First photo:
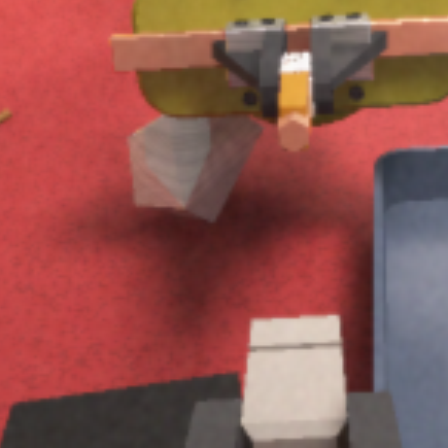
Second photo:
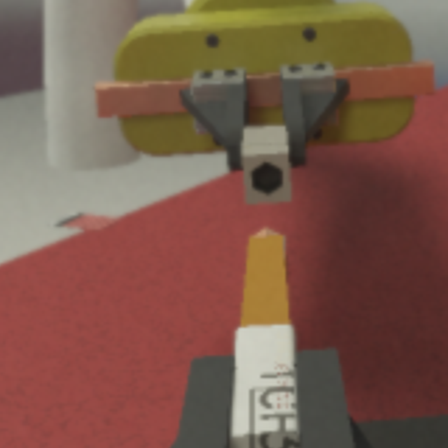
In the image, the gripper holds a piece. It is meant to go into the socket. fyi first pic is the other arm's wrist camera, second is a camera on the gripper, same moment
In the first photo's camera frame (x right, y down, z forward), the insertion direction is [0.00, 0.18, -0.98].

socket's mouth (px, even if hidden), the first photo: (298, 361)
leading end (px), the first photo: (293, 136)
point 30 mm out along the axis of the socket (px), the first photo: (298, 264)
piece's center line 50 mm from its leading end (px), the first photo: (297, 80)
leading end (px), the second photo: (267, 246)
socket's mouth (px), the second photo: (267, 178)
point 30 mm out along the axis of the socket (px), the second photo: (268, 229)
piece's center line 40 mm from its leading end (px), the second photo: (268, 393)
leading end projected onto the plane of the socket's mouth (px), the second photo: (265, 132)
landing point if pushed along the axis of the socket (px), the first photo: (290, 279)

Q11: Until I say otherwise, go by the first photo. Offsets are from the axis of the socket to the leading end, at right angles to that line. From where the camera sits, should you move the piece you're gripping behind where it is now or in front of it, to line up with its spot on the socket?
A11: Behind

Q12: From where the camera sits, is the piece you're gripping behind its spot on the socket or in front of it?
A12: In front

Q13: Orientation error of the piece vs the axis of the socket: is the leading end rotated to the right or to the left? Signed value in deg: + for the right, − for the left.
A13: -1

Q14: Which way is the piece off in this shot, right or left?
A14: It's off to the left.

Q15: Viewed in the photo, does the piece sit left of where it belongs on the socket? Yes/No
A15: Yes

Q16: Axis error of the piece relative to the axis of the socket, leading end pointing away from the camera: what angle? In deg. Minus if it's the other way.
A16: -1

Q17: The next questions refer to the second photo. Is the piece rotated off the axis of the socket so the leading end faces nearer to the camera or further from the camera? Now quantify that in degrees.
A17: nearer, 1°
